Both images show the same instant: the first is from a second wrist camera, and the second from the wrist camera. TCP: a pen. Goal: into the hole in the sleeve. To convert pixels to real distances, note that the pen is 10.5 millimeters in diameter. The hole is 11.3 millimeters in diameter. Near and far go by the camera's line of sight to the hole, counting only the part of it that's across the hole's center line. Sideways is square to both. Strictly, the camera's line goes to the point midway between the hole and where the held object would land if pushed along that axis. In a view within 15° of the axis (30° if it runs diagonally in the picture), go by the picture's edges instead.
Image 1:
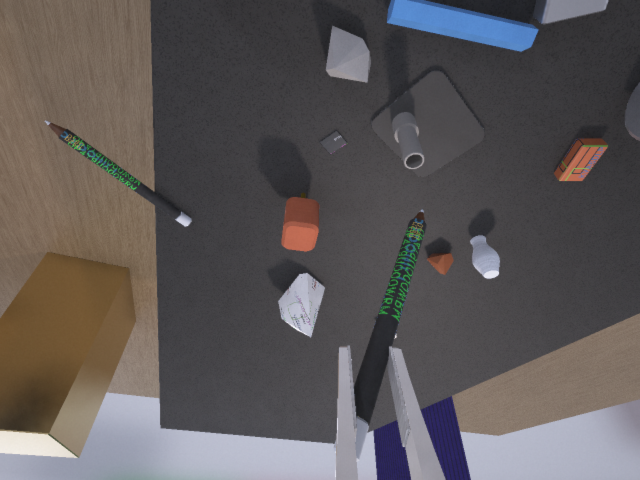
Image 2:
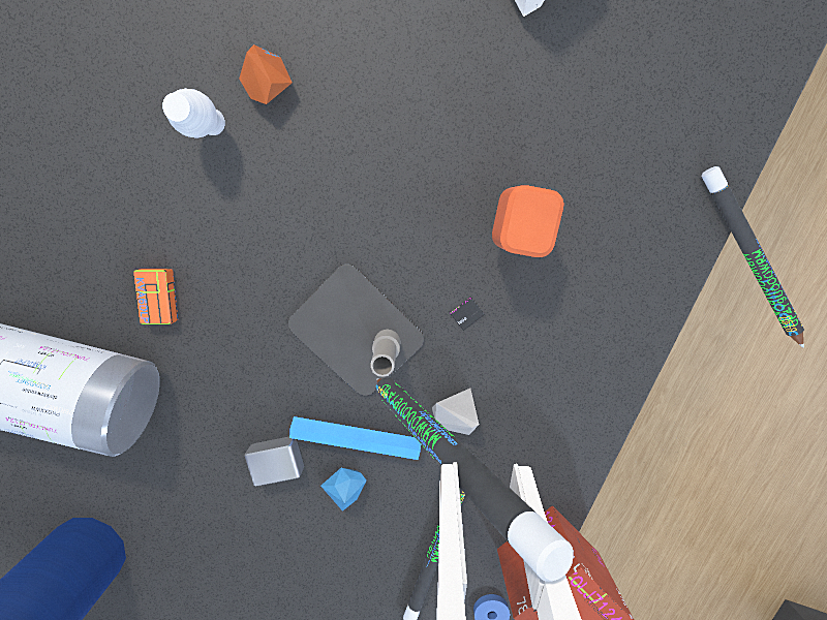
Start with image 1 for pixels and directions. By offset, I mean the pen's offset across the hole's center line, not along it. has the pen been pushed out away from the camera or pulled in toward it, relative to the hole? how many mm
pushed out away from the camera, 6 mm
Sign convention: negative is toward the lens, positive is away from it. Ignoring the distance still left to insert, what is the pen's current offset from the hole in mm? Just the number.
6
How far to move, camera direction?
6 mm toward the camera.
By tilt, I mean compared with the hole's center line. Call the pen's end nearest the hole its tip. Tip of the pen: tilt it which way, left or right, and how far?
21° to the left
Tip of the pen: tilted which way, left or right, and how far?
21° to the right
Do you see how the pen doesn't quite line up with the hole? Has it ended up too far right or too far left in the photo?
It's ended up too far left.
